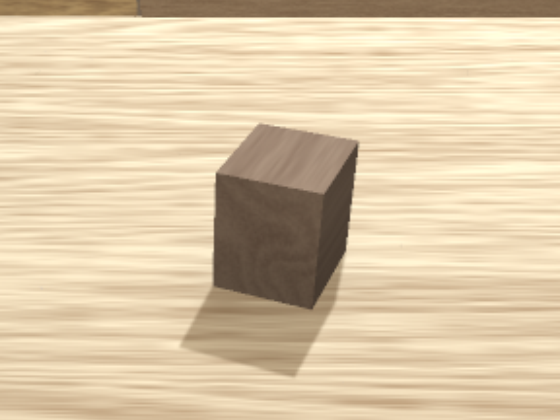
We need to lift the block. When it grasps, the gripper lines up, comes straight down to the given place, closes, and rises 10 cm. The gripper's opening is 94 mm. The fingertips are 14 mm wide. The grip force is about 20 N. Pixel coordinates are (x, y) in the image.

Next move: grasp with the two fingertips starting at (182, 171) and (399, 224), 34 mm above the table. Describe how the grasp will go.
It's held firmly, and lifts cleanly.
